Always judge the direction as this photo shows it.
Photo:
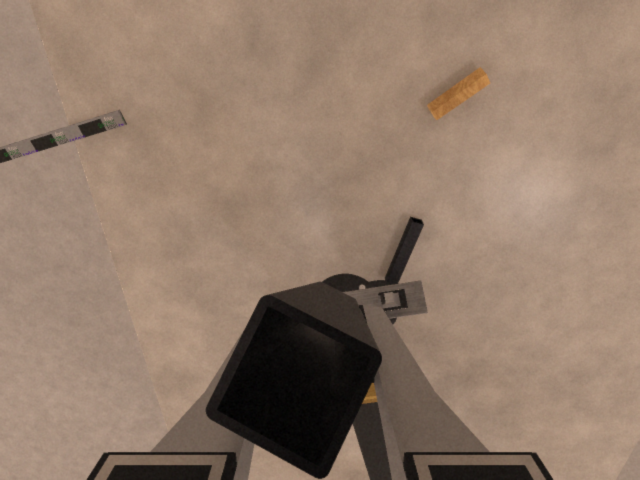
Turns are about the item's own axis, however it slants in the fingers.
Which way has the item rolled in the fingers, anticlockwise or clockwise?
Clockwise

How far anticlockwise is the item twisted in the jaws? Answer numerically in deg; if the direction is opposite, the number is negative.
-26
